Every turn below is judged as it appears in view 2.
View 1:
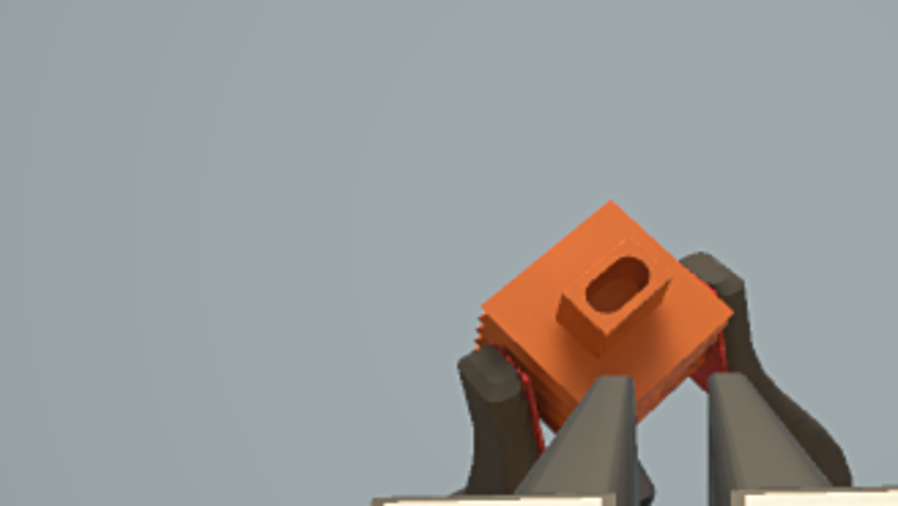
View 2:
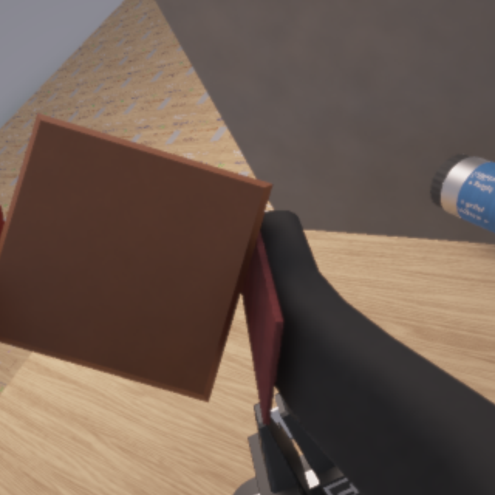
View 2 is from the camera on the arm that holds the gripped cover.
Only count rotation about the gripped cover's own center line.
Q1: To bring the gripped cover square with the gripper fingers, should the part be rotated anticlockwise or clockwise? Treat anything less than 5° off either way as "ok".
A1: Anticlockwise
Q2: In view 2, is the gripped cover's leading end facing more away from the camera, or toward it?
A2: Away
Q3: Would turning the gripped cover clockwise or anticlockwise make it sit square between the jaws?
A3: Anticlockwise
